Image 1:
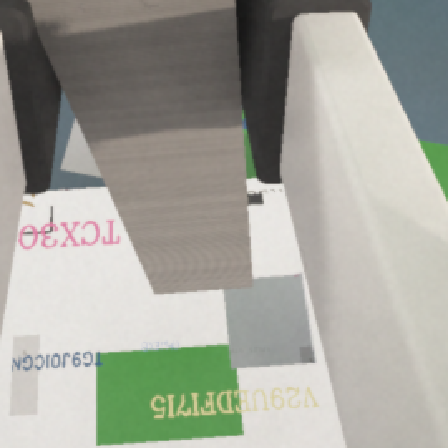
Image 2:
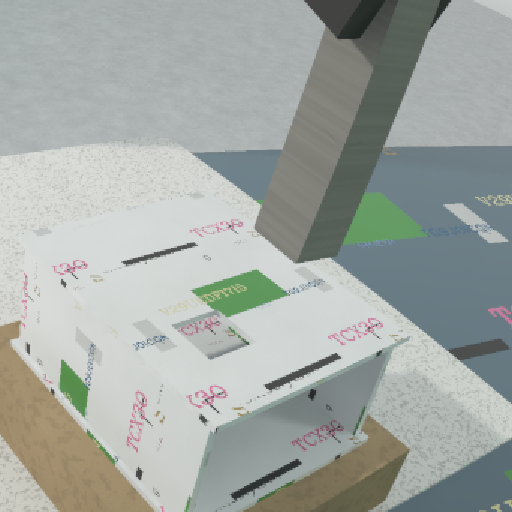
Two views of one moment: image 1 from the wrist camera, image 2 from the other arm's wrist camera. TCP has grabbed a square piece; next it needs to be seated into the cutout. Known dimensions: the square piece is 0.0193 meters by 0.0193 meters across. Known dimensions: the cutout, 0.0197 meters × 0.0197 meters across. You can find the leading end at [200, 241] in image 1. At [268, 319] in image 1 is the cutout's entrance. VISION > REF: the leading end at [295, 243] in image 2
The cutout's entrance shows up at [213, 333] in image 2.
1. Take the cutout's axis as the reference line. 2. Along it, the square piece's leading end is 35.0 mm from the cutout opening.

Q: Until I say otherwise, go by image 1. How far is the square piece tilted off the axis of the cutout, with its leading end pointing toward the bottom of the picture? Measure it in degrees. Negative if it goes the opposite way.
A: 4
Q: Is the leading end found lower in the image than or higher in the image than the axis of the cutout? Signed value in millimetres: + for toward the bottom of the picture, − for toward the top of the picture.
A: -8
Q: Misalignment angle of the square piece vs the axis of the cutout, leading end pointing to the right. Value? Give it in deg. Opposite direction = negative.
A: 7
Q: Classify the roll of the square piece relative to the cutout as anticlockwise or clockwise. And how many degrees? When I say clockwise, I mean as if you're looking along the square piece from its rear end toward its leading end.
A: clockwise, 1 degree
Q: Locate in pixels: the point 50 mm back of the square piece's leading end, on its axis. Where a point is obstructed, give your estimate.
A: [174, 129]
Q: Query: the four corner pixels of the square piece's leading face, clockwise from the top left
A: [151, 199], [242, 191], [253, 287], [154, 295]
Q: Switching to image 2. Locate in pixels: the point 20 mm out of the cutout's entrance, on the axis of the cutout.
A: [225, 281]
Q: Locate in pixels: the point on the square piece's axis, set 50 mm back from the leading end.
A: [354, 92]
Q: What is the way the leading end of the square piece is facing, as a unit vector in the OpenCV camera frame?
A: [-0.22, 0.82, 0.53]
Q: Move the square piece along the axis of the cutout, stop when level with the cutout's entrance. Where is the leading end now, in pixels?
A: [270, 335]
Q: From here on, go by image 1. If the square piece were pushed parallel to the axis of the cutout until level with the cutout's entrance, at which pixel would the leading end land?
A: [194, 281]
